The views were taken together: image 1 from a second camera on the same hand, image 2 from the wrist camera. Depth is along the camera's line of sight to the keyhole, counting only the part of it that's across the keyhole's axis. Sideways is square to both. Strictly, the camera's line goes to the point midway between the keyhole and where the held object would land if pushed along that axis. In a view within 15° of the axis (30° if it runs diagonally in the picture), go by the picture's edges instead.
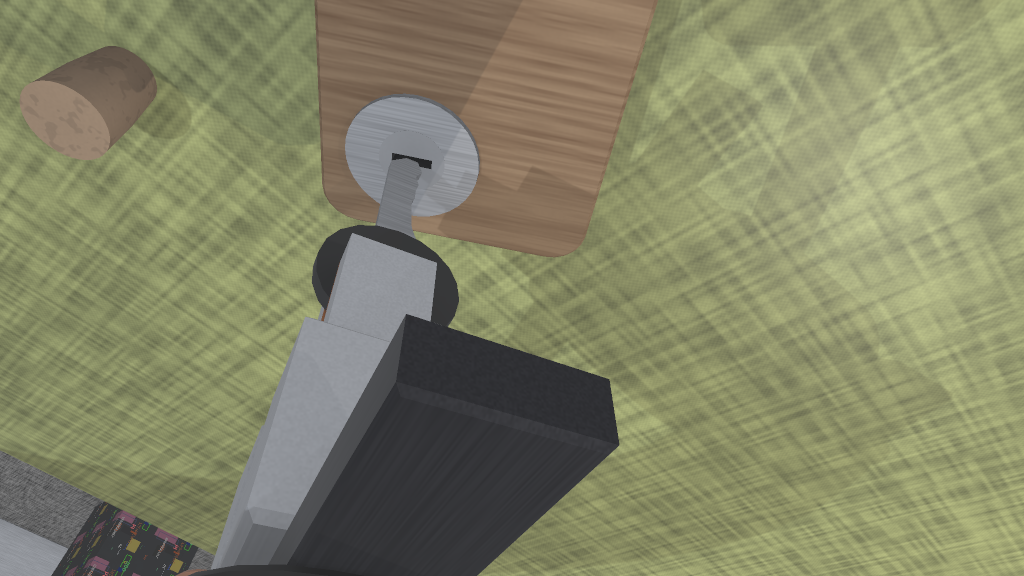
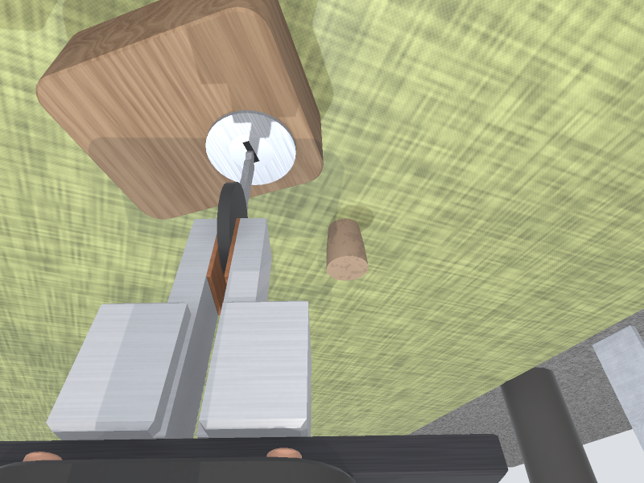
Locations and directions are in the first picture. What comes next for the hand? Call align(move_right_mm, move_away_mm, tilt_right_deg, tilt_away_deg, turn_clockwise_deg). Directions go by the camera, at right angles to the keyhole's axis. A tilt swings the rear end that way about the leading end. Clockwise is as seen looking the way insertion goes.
align(0.0, 0.1, -7, 1, -17)
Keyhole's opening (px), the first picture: (411, 160)
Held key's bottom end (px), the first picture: (410, 163)
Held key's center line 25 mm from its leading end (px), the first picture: (396, 236)
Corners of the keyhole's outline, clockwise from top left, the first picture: (392, 152), (432, 160), (431, 169), (391, 161)
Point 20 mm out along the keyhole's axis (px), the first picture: (388, 214)
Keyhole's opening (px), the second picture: (251, 152)
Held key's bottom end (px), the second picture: (250, 154)
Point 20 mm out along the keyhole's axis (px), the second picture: (246, 194)
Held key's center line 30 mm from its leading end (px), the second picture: (238, 212)
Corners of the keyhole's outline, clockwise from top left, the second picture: (242, 142), (248, 140), (259, 161), (253, 162)
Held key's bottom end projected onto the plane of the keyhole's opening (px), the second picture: (251, 151)
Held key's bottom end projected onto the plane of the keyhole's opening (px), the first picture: (412, 160)
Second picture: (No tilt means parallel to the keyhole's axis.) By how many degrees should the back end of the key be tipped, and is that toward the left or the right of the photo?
3°, toward the right.
